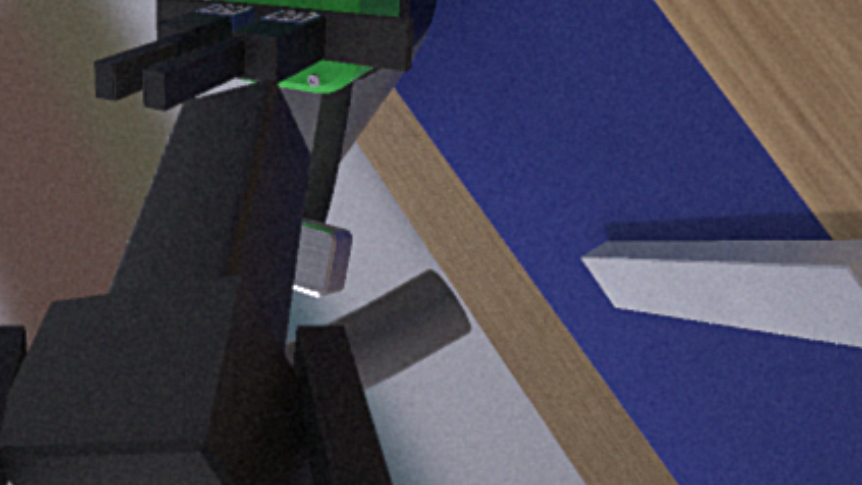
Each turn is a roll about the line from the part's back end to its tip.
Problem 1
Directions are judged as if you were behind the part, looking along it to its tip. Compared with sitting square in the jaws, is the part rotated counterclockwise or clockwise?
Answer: Counterclockwise
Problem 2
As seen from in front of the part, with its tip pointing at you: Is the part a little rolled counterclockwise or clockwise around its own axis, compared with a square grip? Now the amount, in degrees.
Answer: 27° clockwise
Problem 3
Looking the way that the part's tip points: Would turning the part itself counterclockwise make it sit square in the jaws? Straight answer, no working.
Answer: No
